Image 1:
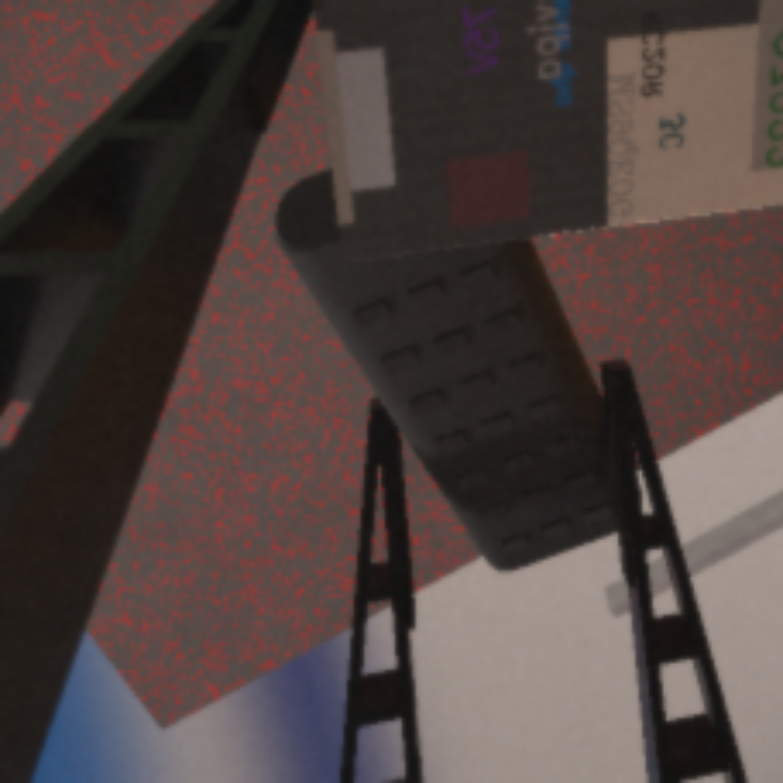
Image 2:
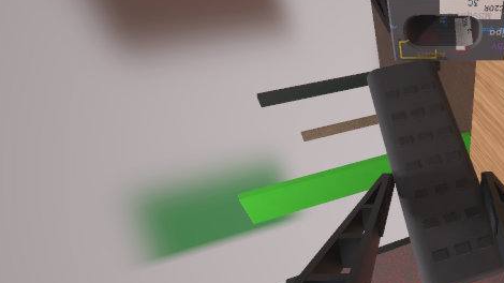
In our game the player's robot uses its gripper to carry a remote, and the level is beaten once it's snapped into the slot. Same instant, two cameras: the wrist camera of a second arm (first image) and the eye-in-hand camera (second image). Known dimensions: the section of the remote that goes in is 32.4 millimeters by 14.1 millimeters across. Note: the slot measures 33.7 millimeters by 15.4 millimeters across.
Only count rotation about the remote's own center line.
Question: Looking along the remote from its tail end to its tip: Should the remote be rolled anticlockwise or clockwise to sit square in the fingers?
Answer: Anticlockwise
